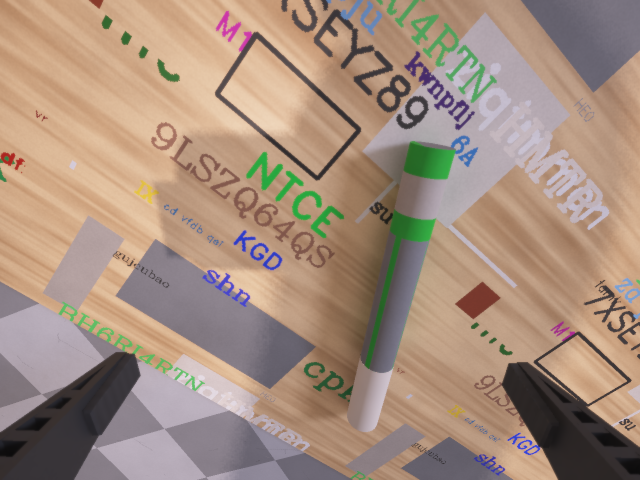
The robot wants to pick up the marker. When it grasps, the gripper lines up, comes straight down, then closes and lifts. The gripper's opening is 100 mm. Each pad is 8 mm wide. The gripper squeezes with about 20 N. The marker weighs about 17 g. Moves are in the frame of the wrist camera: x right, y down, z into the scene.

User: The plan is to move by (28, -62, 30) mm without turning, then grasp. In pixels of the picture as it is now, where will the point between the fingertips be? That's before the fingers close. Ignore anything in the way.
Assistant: (397, 165)

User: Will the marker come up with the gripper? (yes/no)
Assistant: yes
